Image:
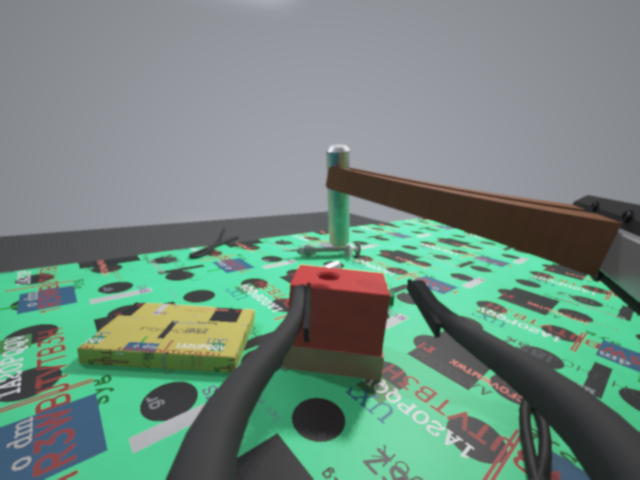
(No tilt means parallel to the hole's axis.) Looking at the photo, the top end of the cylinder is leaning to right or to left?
left

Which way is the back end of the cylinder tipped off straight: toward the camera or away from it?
The back end is tipped toward the camera.

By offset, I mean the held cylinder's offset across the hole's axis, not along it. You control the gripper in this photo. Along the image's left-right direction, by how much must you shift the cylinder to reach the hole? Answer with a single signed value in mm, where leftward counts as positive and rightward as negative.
+5 mm
